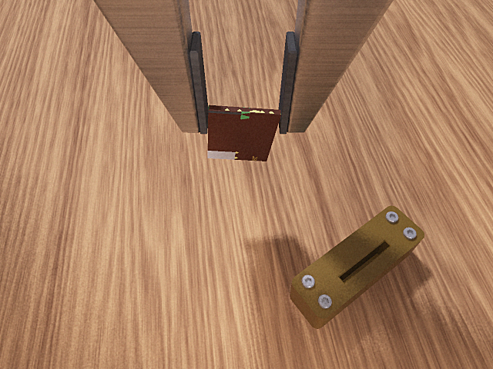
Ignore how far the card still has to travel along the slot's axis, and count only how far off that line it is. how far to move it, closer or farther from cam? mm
closer, 27.1 mm
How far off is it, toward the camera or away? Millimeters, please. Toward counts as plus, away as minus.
-27.1 mm
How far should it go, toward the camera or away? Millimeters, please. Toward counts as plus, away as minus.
+27.1 mm
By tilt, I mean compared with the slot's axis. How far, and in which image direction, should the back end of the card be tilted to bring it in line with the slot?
10° to the left
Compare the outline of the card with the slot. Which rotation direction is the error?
Clockwise
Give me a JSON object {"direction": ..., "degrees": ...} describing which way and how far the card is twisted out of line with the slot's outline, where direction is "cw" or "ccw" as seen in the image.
{"direction": "cw", "degrees": 36}
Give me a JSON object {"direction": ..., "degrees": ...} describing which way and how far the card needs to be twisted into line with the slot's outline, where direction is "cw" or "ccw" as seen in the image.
{"direction": "ccw", "degrees": 36}
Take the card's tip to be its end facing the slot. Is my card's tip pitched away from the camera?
Yes.
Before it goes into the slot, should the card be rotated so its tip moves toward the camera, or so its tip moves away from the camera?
It should be rotated so its tip moves toward the camera.
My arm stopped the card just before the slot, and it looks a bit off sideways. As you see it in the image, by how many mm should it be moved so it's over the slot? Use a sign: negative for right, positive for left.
-55.2 mm
